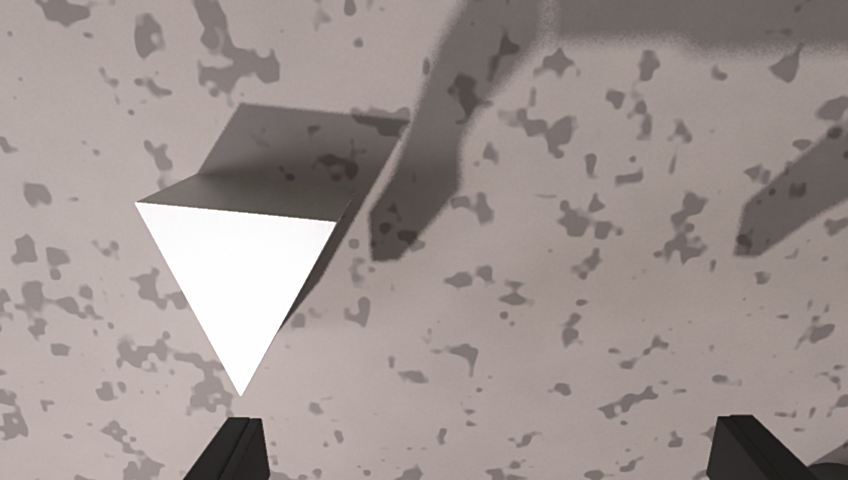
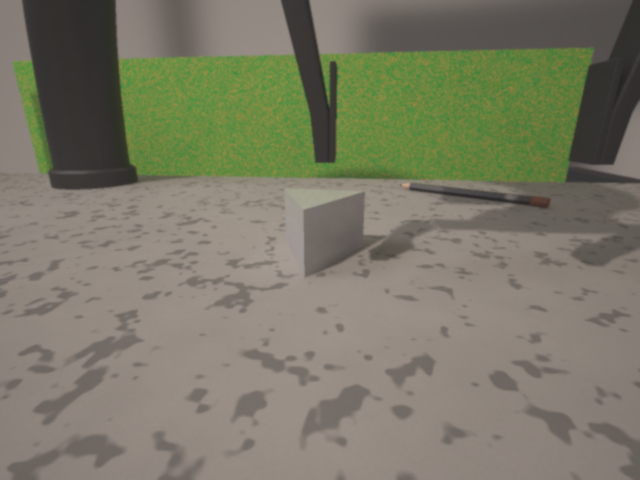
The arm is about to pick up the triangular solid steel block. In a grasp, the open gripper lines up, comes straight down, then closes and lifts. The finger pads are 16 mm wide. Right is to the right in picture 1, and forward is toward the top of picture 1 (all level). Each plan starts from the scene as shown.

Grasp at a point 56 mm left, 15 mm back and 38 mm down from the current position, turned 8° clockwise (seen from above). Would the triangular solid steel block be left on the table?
Yes.

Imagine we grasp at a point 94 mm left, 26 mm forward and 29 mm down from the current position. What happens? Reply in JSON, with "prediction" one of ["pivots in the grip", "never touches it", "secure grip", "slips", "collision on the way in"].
{"prediction": "collision on the way in"}

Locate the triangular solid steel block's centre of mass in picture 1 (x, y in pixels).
[259, 255]

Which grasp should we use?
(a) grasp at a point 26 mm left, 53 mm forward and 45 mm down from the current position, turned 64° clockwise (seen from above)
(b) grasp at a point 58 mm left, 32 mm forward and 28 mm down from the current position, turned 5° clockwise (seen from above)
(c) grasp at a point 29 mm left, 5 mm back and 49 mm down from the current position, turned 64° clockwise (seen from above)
(b)

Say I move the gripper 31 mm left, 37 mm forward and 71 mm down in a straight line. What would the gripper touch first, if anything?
The triangular solid steel block

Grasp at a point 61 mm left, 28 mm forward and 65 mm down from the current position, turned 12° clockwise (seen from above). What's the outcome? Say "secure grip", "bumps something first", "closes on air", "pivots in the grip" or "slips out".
bumps something first
